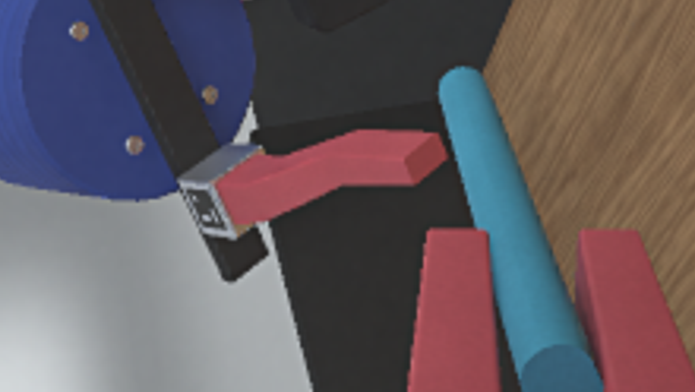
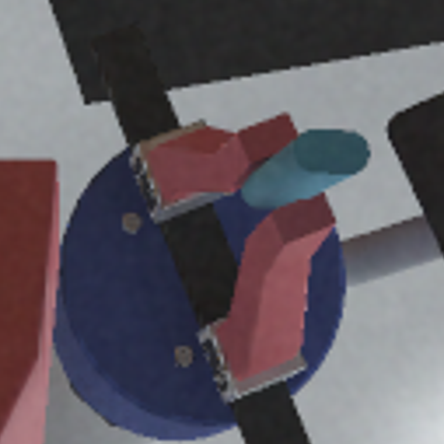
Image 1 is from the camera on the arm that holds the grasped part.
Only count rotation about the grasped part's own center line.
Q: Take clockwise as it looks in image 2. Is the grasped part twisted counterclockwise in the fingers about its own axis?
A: no
